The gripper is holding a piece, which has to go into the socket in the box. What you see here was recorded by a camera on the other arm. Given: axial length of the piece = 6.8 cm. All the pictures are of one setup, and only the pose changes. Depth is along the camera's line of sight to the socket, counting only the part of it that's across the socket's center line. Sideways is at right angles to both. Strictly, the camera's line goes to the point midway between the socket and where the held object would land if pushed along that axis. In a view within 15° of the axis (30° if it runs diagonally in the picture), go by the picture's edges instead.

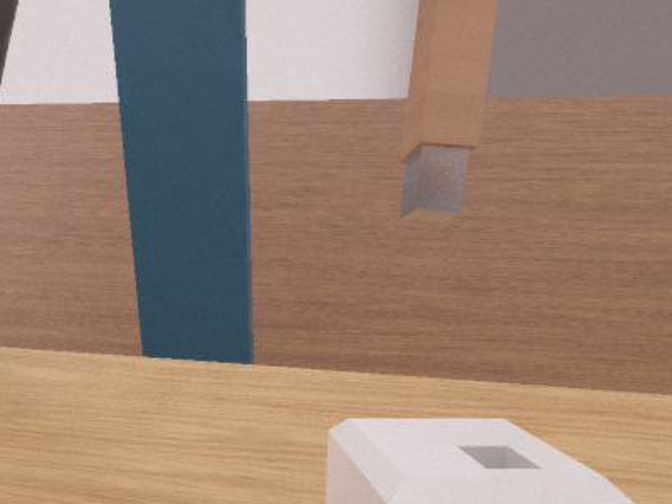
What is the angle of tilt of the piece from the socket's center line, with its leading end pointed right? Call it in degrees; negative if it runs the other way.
-3
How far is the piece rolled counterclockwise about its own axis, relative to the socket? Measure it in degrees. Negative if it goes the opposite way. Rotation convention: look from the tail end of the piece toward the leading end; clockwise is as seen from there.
-6
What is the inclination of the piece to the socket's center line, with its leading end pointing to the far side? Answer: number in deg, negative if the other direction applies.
-7
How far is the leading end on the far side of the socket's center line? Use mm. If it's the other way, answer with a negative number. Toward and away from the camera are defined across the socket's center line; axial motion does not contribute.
3.4
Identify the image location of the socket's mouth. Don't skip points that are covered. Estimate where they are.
[497, 456]
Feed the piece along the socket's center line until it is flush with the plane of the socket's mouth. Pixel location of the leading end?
[414, 441]

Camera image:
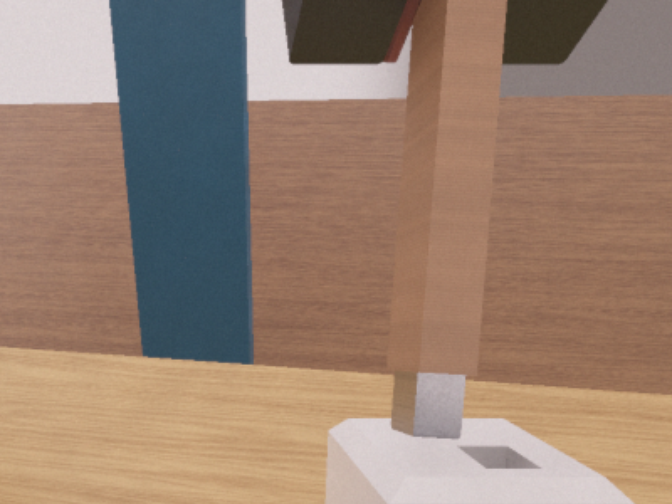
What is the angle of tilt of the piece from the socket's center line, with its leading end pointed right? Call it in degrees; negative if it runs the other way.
0
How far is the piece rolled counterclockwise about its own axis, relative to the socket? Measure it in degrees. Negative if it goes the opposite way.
0
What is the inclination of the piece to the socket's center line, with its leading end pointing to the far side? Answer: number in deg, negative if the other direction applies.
-9
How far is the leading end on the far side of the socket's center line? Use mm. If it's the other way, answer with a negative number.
-2.6
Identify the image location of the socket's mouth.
[497, 456]
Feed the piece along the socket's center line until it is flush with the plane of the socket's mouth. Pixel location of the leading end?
[422, 457]

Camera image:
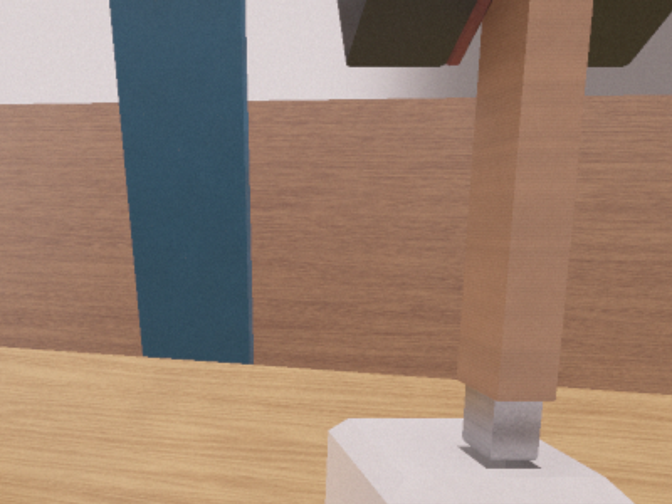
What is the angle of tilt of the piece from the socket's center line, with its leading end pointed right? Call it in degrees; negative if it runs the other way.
0
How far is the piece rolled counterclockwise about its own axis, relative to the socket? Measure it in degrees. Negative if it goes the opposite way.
0
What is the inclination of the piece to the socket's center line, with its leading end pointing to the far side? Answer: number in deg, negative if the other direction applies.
0
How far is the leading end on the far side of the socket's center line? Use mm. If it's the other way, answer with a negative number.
0.0
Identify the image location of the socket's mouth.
[497, 456]
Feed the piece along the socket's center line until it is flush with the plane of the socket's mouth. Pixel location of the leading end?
[497, 456]

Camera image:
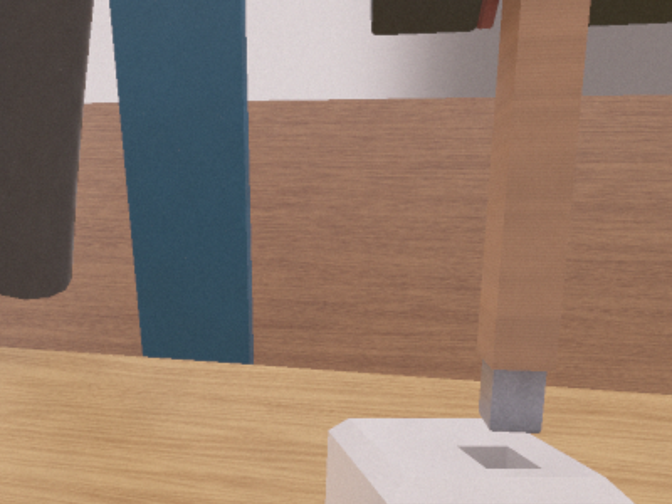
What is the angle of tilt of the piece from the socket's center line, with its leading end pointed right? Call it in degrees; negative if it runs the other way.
0
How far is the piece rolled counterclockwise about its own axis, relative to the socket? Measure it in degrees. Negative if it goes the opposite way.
-13
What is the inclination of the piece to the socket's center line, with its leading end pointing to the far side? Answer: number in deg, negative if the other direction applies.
0
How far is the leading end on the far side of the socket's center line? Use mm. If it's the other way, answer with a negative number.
-1.8
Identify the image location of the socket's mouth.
[497, 456]
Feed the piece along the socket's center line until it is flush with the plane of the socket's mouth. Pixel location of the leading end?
[504, 462]

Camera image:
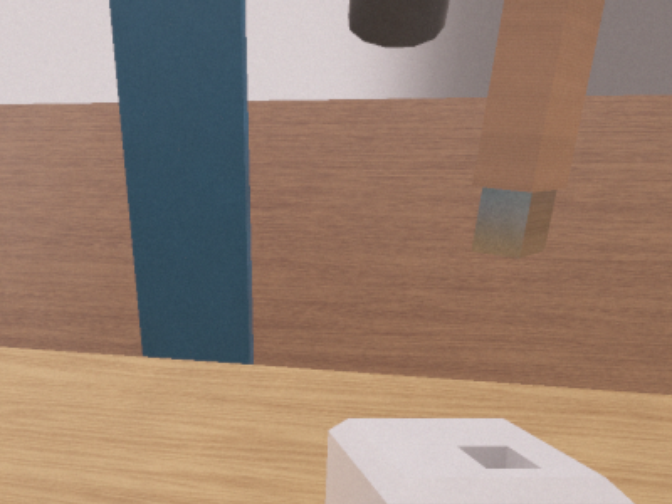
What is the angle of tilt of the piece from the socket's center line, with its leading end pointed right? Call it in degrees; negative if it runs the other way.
-6
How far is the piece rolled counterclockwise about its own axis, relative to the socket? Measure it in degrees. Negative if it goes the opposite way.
-38
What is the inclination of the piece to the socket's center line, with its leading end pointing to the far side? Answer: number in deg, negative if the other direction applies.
5
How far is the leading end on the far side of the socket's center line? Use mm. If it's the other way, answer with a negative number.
1.7
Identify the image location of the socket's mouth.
[497, 456]
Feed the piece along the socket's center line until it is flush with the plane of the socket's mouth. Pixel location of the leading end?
[492, 452]

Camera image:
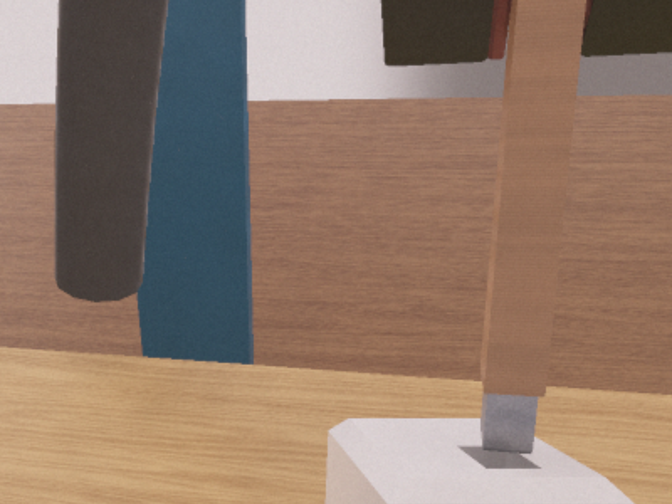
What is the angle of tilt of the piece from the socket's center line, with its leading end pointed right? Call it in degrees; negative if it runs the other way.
-1
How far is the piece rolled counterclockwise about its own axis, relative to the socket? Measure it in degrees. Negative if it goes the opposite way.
-18
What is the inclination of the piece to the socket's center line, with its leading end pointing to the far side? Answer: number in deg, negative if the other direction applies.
2
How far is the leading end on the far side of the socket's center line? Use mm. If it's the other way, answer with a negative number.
1.5
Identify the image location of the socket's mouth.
[497, 456]
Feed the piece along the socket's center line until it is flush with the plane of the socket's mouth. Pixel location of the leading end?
[503, 453]

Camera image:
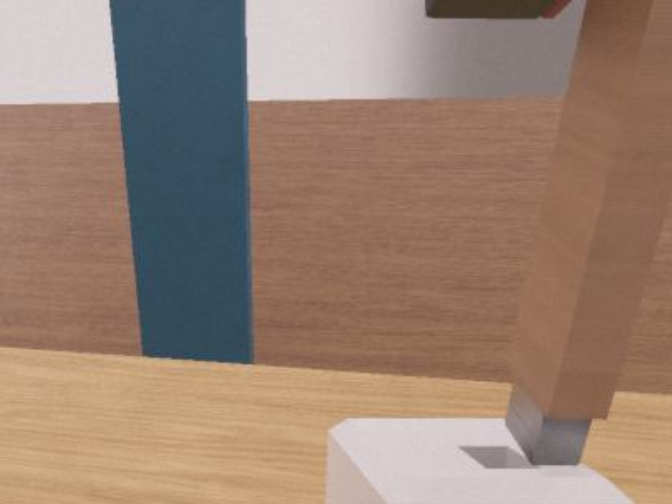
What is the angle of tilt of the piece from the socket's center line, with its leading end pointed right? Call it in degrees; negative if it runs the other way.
-7
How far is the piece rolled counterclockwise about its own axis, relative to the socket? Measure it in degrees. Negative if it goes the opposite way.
-1
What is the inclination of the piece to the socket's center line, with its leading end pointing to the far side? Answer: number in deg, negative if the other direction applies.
15
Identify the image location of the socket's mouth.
[497, 456]
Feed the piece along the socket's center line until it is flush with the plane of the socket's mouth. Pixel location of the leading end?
[538, 457]

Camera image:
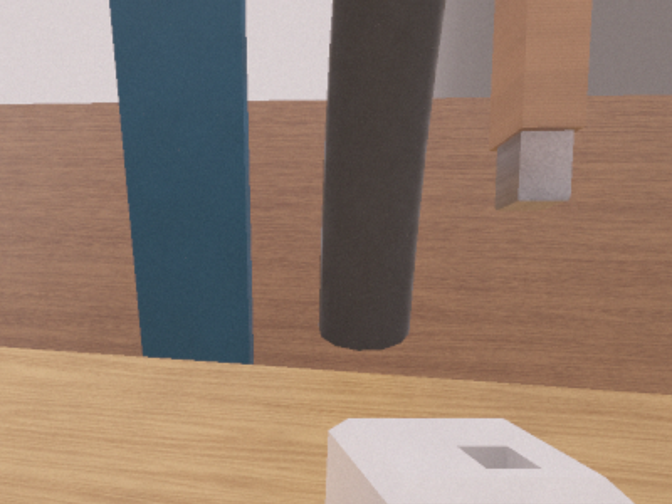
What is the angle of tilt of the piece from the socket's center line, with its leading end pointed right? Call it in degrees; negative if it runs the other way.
2
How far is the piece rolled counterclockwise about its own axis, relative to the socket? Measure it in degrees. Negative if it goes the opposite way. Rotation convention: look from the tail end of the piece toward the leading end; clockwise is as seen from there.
-6
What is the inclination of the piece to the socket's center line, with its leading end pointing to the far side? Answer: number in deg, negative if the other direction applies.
-6
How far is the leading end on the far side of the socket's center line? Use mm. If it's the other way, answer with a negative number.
0.9
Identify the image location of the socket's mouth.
[497, 456]
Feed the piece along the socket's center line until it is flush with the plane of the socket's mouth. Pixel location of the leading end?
[509, 455]
